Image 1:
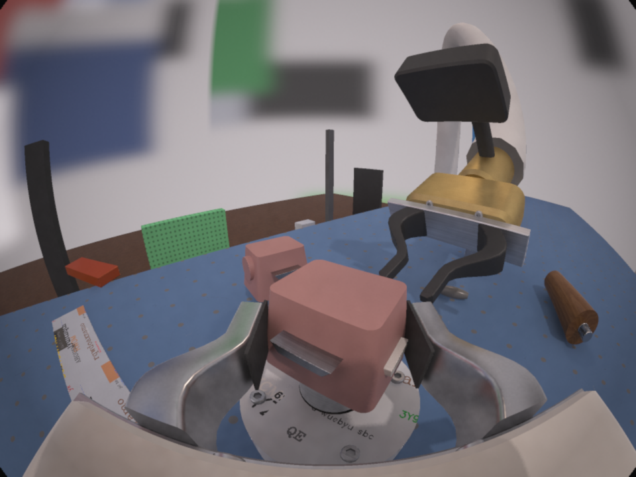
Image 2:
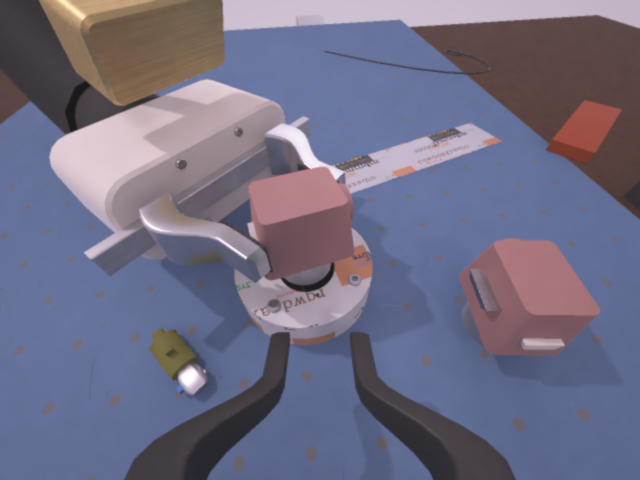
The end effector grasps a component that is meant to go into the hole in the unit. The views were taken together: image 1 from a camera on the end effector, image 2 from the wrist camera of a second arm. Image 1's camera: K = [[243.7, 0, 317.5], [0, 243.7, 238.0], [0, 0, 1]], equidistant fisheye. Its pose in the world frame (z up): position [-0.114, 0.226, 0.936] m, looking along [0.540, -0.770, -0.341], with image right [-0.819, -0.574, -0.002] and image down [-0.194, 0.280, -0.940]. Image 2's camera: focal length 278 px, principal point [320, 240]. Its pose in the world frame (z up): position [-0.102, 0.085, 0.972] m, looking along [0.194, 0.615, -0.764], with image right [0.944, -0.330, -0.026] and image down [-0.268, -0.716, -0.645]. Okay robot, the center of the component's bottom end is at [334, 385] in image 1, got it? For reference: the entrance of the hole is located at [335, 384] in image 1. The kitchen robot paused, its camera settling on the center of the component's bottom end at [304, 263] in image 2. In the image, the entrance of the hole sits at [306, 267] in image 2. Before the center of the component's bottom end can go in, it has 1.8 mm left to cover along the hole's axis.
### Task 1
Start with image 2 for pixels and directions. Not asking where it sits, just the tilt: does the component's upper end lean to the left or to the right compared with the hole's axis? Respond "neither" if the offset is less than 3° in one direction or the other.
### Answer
neither
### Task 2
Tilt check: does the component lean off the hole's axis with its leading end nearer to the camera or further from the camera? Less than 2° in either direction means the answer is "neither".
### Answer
neither
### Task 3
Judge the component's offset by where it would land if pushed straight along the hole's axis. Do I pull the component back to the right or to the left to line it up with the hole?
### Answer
right
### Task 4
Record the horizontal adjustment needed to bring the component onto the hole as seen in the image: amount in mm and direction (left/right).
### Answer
1 mm right
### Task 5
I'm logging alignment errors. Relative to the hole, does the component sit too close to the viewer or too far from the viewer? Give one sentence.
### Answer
It sits too far from the viewer.
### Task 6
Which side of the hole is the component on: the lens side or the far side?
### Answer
the far side
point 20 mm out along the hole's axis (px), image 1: [337, 354]
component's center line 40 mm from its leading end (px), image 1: [338, 312]
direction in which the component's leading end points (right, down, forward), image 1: [0.00, 0.94, 0.34]
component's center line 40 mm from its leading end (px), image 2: [298, 209]
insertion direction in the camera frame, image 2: [0.03, 0.64, 0.76]
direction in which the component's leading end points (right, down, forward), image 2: [0.02, 0.65, 0.76]
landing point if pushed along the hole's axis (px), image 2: [305, 265]
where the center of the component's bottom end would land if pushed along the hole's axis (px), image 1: [333, 387]
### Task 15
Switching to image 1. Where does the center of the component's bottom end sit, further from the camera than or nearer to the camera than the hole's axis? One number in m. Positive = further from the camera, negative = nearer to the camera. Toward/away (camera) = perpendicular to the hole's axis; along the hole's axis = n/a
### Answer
-0.002
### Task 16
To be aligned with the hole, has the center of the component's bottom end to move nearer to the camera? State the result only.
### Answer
no
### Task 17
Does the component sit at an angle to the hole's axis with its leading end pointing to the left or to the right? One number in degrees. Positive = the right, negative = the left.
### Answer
0
